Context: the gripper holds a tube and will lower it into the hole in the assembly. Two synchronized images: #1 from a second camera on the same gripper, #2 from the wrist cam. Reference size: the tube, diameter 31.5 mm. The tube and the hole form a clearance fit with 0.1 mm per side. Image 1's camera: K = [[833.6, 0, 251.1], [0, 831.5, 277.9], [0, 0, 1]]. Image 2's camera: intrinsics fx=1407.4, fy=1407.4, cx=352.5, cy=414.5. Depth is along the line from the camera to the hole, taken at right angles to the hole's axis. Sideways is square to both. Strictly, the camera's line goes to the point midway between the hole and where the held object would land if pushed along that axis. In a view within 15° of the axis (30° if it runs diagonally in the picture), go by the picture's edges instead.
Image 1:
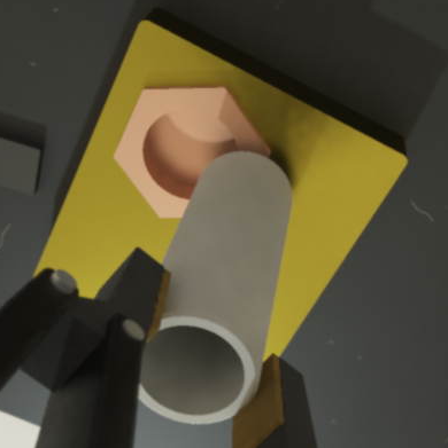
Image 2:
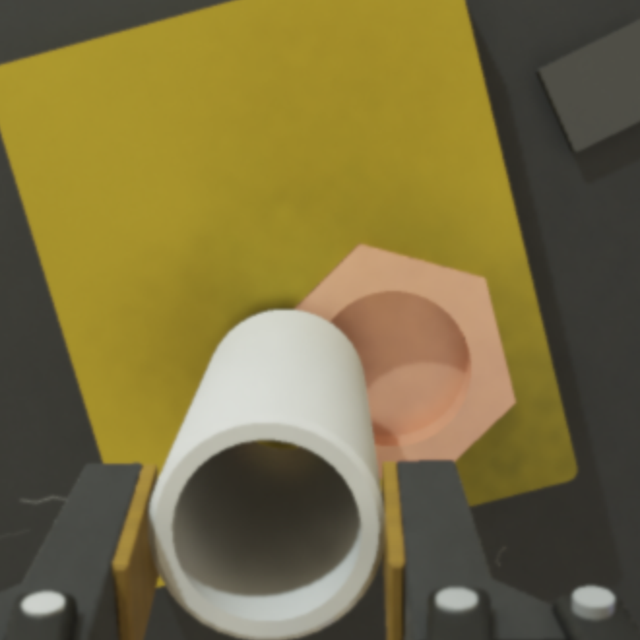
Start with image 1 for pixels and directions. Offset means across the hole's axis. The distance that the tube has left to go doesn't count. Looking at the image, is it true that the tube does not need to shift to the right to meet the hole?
Yes
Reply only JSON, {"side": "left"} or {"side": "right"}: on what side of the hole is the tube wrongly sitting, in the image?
{"side": "right"}
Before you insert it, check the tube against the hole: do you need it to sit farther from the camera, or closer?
Closer
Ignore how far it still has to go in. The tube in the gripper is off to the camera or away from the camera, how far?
Away from the camera, 4.9 mm.
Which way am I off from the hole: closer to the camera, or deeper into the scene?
Deeper into the scene.
